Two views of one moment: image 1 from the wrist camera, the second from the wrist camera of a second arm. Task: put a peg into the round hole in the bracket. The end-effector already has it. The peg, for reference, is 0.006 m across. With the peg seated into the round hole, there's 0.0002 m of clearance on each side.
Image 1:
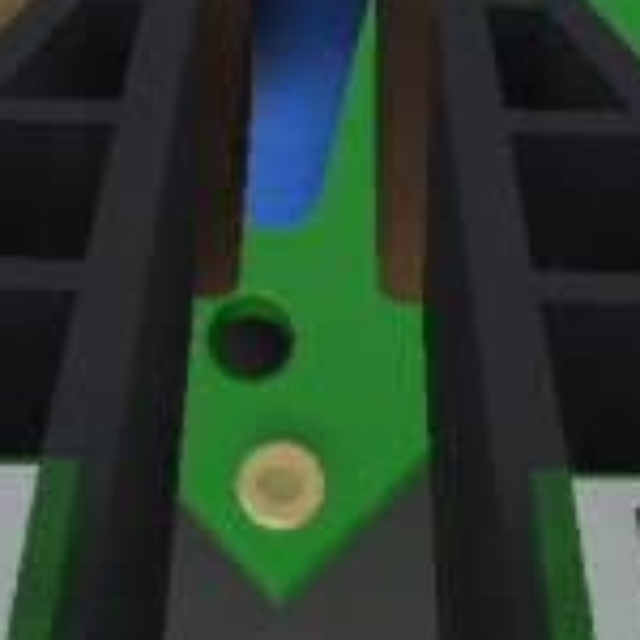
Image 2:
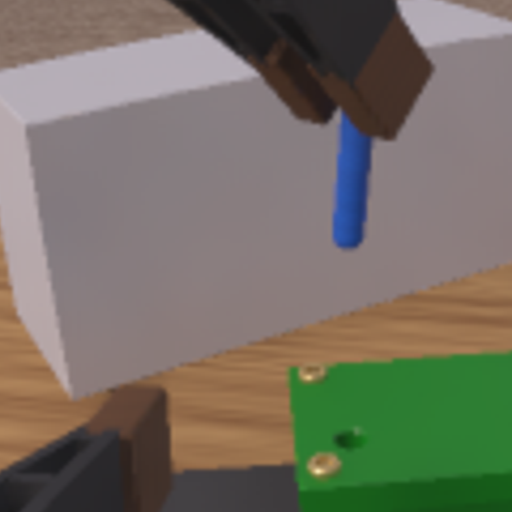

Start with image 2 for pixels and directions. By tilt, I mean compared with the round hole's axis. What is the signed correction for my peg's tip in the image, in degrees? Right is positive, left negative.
6°
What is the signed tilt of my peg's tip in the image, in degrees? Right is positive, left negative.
-6°
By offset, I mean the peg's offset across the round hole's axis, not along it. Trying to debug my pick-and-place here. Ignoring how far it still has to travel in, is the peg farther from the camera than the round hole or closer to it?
Closer
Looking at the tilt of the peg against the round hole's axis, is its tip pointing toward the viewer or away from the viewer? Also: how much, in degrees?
0°
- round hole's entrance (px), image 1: (251, 335)
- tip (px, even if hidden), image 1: (268, 196)
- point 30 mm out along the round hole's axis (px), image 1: (245, 235)
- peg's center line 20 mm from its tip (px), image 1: (293, 78)
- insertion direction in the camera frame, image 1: [0.01, 0.39, 0.92]
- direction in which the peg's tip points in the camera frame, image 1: [-0.06, 0.44, 0.90]
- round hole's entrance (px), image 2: (350, 438)
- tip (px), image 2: (347, 248)
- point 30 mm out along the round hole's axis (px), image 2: (346, 312)
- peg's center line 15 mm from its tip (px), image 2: (353, 172)
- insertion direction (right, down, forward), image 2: [0.01, 0.84, 0.54]
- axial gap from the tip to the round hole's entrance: 44.4 mm
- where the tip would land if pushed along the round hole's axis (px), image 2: (353, 444)
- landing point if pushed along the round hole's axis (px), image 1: (273, 351)
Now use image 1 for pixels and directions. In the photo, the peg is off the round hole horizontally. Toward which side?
The right side
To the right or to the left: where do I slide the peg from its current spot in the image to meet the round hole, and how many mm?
To the left, 1.7 mm
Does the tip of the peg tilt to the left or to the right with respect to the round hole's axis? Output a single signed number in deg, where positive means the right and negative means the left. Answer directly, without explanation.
-4
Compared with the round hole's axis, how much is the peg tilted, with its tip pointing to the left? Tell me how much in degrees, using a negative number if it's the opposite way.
4
